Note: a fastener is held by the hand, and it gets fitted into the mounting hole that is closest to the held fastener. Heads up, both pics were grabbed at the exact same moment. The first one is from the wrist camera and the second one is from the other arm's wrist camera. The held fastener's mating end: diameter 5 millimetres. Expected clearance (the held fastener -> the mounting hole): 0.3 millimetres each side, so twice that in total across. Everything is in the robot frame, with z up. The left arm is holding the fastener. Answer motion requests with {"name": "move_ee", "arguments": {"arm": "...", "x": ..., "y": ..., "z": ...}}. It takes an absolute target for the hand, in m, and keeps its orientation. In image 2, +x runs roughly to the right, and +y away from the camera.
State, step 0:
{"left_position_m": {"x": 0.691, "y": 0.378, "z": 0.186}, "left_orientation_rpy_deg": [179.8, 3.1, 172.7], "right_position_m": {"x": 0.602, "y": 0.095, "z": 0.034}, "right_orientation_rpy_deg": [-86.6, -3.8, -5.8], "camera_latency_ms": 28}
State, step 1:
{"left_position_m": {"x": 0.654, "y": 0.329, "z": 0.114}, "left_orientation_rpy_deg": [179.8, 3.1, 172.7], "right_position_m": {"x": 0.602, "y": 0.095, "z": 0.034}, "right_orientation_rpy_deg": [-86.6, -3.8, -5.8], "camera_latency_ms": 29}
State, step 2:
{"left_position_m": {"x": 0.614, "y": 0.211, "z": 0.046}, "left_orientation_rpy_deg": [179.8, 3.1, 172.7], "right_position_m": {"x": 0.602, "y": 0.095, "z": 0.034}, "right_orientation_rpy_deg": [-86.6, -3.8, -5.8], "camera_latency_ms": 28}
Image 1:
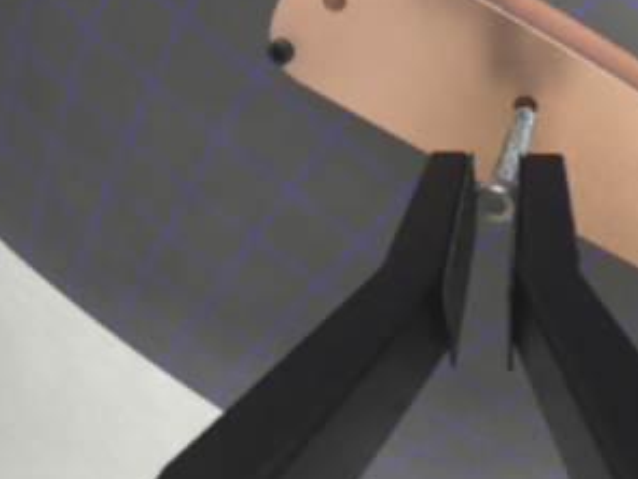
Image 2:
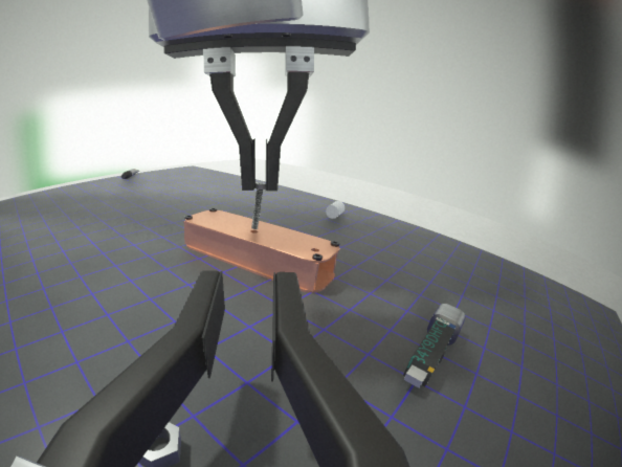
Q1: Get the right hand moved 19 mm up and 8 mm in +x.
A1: {"name": "move_ee", "arguments": {"arm": "right", "x": 0.610, "y": 0.095, "z": 0.053}}
